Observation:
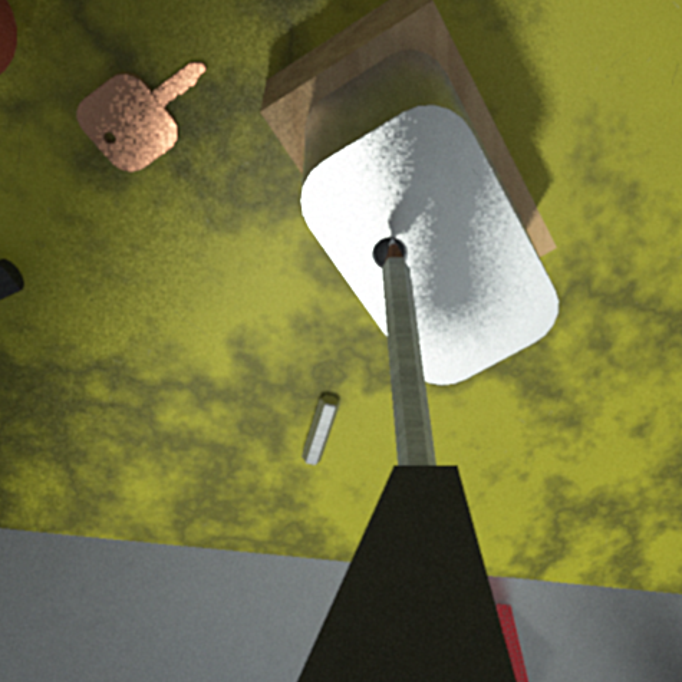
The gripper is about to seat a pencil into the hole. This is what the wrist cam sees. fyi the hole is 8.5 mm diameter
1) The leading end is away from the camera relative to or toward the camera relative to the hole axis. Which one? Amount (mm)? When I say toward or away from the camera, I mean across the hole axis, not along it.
toward, 4.3 mm
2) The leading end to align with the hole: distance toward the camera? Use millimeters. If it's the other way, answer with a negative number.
-4.3
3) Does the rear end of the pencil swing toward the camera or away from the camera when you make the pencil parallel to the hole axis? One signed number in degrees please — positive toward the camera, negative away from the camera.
+4
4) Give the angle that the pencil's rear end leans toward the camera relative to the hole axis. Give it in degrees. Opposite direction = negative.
-4
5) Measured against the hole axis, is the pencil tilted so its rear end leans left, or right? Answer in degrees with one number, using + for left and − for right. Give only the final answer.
+1
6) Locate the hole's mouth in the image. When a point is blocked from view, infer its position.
(389, 253)
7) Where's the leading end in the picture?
(392, 239)
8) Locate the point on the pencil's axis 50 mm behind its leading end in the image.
(404, 350)
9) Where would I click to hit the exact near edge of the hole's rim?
(387, 238)
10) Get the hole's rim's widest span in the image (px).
32 px
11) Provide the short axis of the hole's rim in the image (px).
30 px
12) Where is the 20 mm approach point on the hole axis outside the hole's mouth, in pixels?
(394, 288)
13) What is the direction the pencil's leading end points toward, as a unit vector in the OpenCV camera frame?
[-0.11, -0.68, 0.72]
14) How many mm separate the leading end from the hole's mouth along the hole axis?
1.2 mm
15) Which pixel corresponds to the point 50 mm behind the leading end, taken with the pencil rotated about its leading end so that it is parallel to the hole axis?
(407, 335)
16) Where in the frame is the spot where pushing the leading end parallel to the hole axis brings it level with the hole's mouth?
(392, 238)
